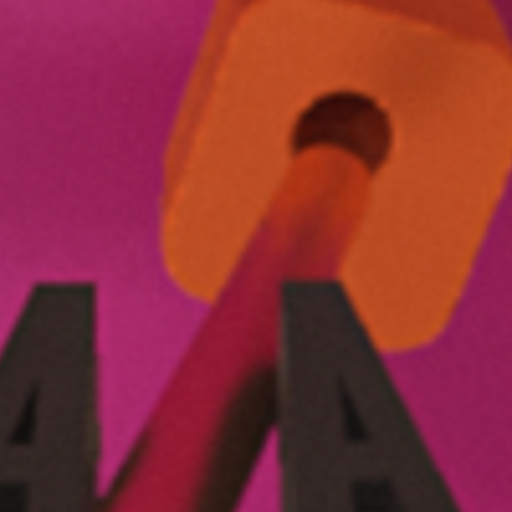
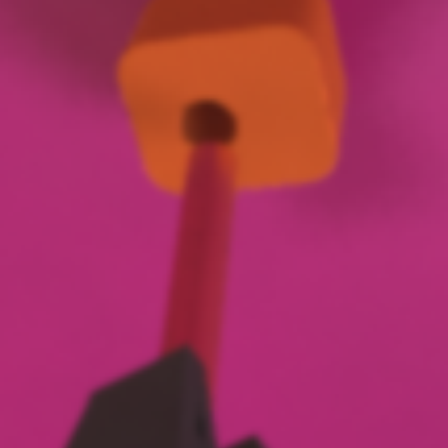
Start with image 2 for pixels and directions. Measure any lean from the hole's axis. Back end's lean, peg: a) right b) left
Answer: a

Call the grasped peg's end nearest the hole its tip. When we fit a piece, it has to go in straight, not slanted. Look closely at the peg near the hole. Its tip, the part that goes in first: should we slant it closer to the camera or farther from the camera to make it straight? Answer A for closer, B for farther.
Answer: B

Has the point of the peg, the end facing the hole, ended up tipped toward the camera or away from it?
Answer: Toward the camera

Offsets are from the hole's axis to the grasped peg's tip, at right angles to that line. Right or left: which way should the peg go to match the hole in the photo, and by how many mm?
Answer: Left, 2 mm

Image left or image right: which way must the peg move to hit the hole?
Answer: Image left

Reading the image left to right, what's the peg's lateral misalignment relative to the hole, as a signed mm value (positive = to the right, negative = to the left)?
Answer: +2 mm
